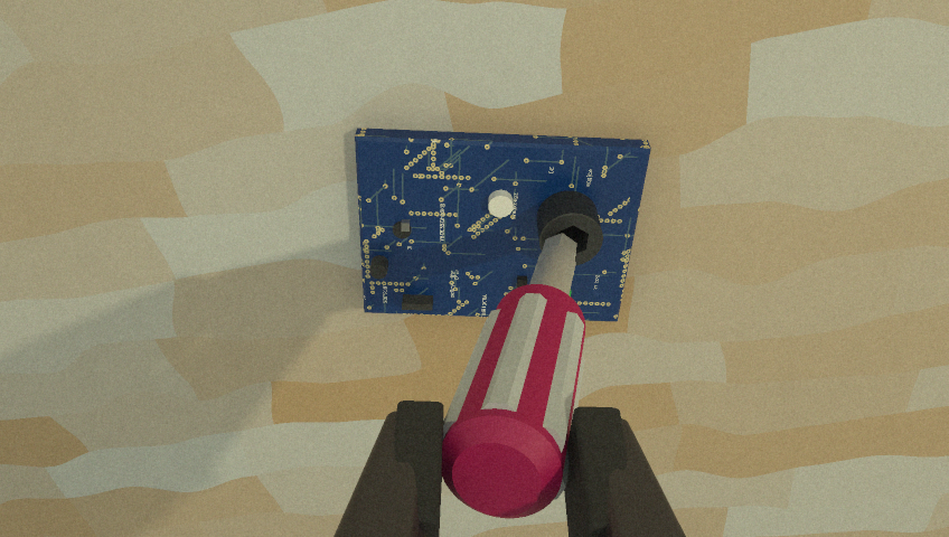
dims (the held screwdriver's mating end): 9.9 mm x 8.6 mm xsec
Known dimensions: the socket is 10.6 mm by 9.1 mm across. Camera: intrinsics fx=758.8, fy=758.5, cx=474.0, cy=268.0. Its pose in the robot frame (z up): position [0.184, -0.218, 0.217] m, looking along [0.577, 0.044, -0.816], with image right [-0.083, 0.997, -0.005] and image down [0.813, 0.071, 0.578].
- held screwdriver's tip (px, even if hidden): (560, 248)
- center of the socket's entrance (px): (571, 241)
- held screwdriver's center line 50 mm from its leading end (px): (536, 334)
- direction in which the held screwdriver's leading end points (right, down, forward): [0.21, -0.40, 0.89]
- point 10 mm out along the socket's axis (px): (574, 261)
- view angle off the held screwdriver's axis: 23°
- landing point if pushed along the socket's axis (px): (559, 240)

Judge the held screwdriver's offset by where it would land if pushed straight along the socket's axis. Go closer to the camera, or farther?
Farther.

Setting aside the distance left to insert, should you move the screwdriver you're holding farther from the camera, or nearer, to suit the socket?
Farther

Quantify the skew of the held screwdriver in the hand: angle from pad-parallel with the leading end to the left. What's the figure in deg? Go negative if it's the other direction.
-12

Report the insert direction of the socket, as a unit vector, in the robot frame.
[0.00, 0.00, -1.00]

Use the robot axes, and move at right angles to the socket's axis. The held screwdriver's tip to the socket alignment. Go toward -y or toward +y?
+y

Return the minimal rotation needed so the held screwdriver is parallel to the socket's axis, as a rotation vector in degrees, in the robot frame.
[-13, 10, 0]

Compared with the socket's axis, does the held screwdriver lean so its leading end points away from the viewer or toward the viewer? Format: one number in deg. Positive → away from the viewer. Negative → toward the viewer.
13

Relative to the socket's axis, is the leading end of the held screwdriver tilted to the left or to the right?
right

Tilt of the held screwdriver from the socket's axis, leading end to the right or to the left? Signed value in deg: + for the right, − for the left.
9
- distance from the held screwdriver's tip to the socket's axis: 3.4 mm
